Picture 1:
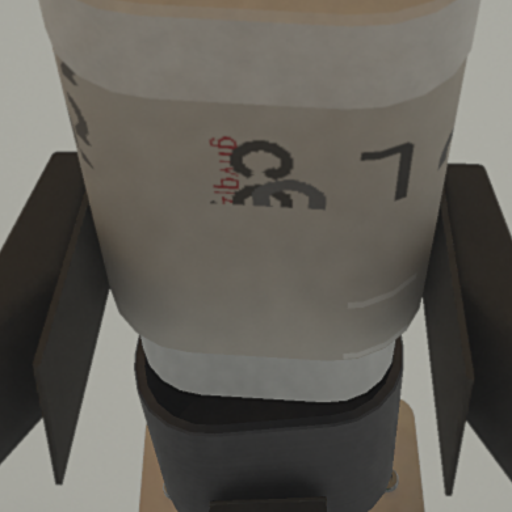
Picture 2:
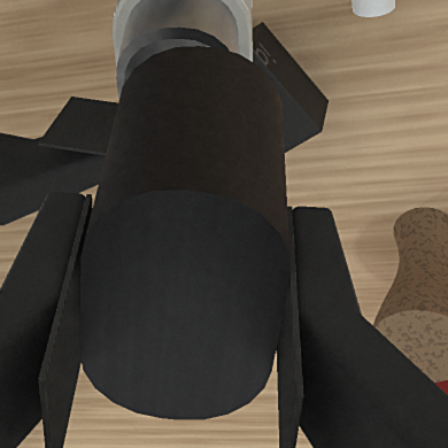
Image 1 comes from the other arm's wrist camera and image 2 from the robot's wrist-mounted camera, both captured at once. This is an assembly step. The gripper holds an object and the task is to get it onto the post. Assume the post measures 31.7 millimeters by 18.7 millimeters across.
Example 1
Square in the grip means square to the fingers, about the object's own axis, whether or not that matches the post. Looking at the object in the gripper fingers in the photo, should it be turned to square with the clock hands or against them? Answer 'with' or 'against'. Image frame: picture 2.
against
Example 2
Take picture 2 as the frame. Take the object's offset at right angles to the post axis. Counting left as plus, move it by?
2.8 mm
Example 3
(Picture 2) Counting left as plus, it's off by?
-2.8 mm
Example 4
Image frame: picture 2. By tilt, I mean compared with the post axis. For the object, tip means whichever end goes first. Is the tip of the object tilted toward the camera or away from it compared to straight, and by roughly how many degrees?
Away from the camera, 2°
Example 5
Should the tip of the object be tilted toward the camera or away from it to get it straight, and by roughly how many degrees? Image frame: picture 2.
Toward the camera, 2°
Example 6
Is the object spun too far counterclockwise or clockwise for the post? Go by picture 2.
Clockwise
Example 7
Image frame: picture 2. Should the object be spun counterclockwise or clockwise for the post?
Counterclockwise
